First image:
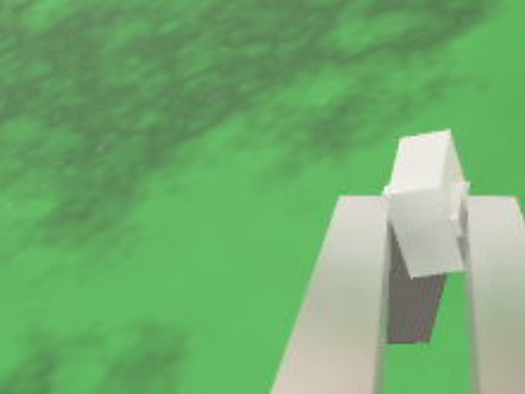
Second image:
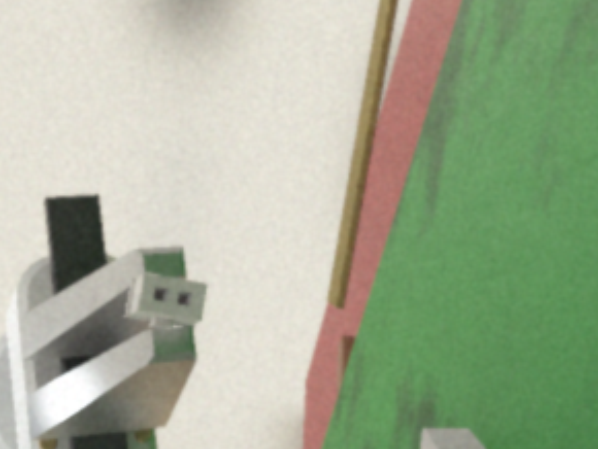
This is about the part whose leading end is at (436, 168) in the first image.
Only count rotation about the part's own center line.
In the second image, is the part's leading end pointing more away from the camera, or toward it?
Toward
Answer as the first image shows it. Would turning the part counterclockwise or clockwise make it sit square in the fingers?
Clockwise
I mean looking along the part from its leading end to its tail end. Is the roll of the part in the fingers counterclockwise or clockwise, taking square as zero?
Clockwise
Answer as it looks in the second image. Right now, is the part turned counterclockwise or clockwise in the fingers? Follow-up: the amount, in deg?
15 degrees clockwise
